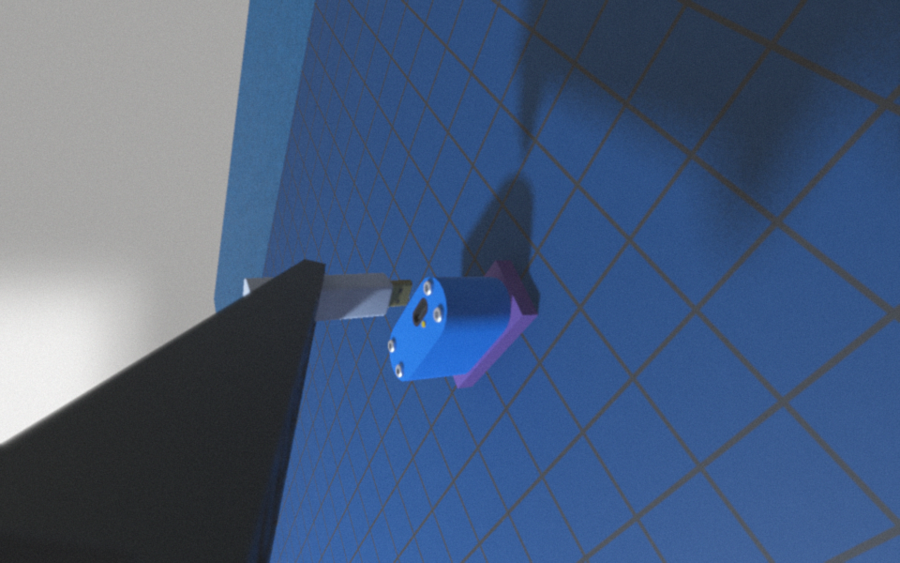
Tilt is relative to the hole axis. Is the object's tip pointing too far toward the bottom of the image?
No

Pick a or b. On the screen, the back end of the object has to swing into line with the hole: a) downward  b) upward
b

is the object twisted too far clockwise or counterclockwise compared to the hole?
counterclockwise

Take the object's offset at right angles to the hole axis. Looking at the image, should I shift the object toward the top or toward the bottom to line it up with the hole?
Shift it toward the bottom of the image.

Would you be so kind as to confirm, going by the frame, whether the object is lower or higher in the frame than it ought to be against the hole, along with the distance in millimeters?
Higher, 5.8 mm

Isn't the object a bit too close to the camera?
Yes
